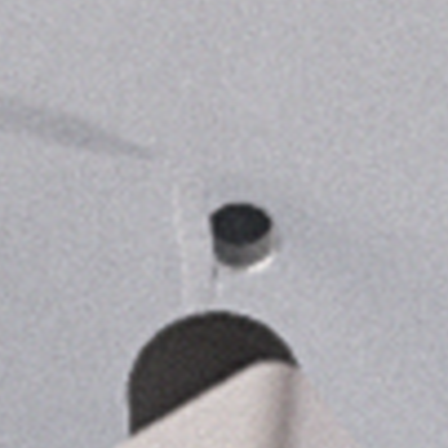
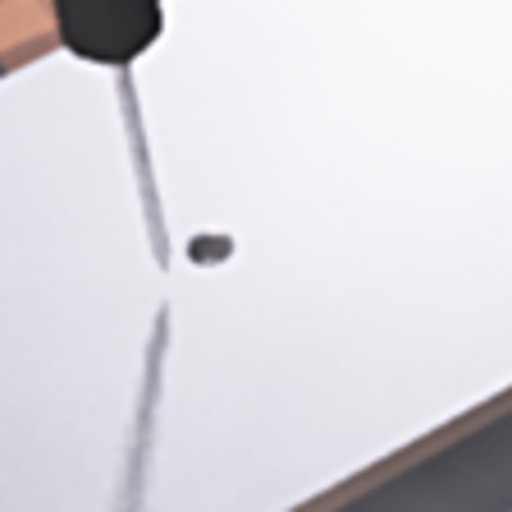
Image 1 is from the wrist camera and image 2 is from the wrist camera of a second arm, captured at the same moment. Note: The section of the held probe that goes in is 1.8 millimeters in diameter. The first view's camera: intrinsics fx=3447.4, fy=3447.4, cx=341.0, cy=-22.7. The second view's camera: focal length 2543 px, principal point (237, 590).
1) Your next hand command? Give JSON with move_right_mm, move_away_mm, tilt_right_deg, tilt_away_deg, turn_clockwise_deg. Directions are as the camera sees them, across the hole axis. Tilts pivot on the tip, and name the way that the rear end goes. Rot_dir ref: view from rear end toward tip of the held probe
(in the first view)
{"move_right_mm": 3.2, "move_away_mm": 4.3, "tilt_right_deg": -4, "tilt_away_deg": 0, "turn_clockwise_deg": 0}
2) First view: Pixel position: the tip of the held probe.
(186, 174)
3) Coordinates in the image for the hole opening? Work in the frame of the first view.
(239, 238)
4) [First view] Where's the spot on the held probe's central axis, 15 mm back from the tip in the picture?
(201, 286)
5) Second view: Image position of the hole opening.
(209, 247)
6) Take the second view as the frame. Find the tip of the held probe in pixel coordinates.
(166, 274)
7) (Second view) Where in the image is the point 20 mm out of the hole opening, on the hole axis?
(179, 83)
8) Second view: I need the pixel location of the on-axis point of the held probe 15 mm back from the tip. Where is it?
(138, 144)
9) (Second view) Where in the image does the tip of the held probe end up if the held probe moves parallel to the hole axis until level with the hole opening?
(167, 282)
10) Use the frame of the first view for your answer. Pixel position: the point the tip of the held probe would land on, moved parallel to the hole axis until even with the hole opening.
(187, 166)
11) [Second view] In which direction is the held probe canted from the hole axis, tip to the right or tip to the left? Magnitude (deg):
1 deg right
